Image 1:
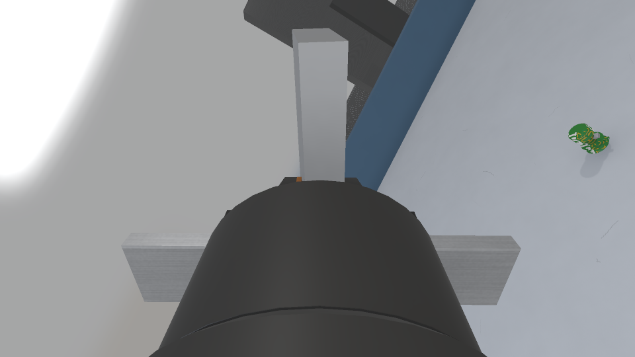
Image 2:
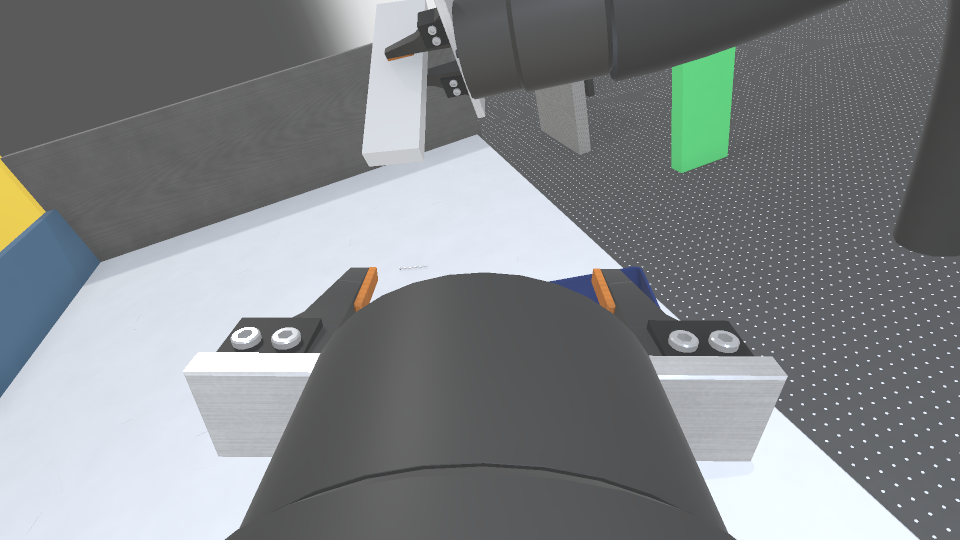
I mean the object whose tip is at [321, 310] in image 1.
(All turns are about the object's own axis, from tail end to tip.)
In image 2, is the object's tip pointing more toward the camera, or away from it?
toward
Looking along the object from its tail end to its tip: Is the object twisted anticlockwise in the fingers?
yes
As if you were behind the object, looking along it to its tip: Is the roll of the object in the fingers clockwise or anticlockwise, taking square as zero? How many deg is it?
anticlockwise, 7 degrees
